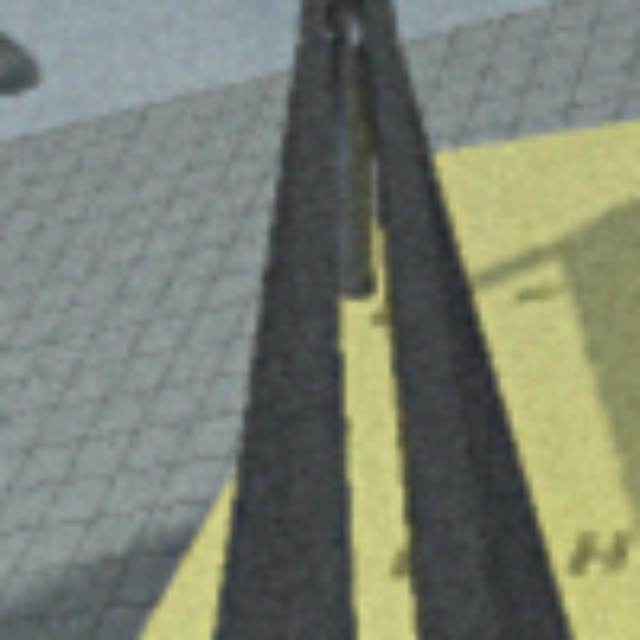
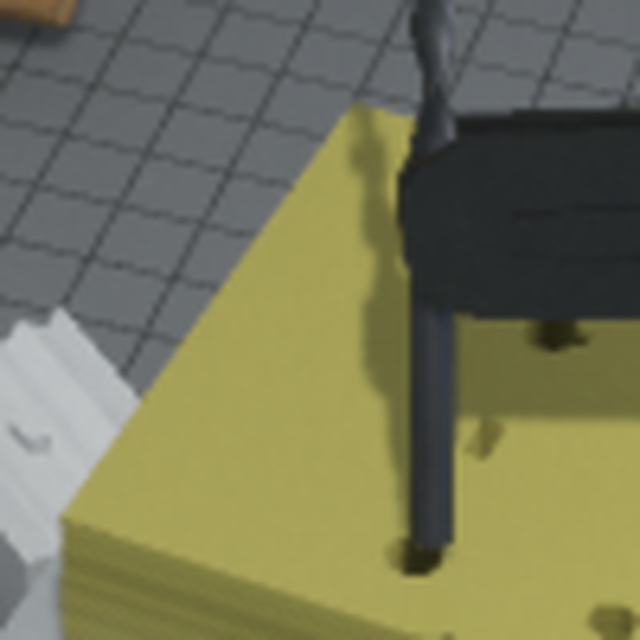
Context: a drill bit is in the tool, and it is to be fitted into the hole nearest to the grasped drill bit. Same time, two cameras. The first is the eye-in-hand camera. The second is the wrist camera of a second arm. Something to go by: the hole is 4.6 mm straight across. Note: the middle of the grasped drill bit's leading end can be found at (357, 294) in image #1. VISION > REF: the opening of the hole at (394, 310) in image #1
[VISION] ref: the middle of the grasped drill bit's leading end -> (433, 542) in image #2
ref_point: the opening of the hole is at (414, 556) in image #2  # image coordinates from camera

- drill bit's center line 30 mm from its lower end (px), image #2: (433, 162)

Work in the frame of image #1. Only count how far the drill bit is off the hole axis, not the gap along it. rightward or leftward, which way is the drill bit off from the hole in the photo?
leftward

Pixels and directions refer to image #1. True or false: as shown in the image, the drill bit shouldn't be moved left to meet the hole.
True
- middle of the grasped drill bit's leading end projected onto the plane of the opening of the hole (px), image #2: (430, 576)
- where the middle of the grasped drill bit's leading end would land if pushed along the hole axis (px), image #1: (373, 325)

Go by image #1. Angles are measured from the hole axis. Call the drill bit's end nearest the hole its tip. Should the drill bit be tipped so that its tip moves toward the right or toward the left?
Its tip should move toward the right.

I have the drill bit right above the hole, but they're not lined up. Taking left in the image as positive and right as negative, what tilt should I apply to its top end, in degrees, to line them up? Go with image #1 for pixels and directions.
21°

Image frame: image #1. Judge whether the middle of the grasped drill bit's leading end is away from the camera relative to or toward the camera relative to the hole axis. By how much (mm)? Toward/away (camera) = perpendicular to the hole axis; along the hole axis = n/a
toward, 0.7 mm
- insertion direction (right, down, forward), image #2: [-0.06, 0.64, 0.77]
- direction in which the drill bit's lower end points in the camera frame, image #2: [0.00, 0.87, 0.49]
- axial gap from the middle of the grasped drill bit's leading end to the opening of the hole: 3.7 mm
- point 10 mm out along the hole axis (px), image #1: (352, 224)
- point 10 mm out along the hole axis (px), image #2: (421, 461)
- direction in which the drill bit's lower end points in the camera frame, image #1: [0.03, 0.91, 0.41]
